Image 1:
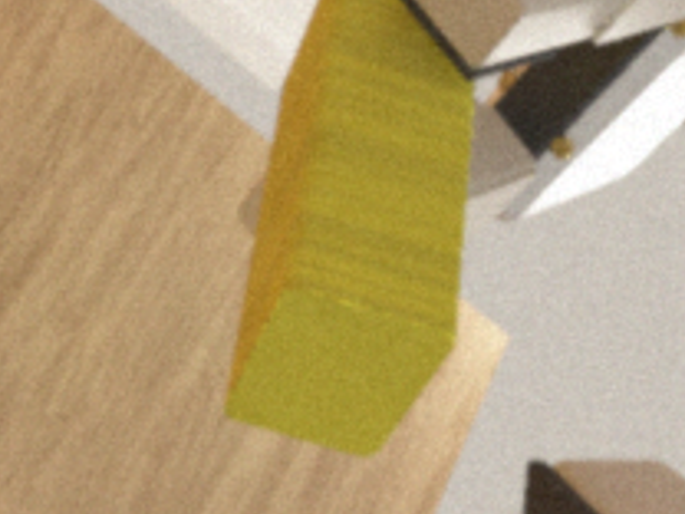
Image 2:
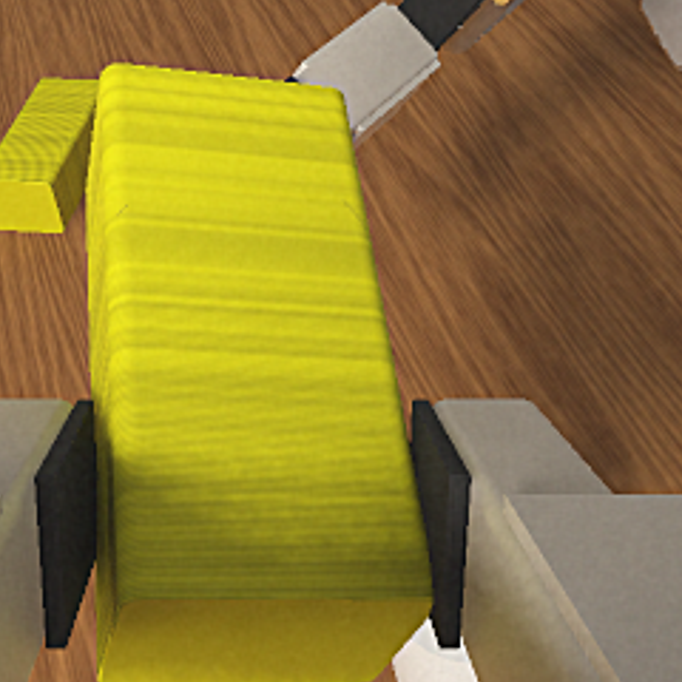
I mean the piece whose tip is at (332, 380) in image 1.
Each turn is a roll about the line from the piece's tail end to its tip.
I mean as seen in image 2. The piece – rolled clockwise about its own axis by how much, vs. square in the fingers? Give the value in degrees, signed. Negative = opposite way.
12
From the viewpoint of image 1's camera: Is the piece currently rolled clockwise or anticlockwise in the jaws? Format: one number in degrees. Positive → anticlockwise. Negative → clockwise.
12
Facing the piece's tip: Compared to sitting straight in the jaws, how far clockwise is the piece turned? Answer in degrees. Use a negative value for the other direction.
-12
